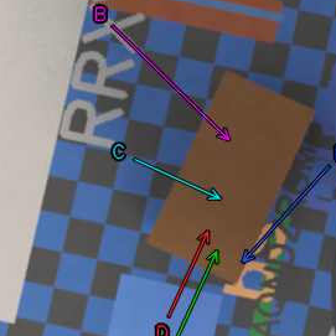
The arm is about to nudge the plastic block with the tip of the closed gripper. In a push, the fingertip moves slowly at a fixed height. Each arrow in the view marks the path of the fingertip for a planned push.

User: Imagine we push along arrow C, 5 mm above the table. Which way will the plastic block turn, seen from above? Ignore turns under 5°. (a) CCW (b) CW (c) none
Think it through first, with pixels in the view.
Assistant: The push goes from (134, 159) to (219, 198).
In the view, it goes mostly right.
The center of mass is at (234, 175).
The push's line passes below the center of mass.
Pushing right, below the center of mass, turns it counterclockwise.
Answer: a
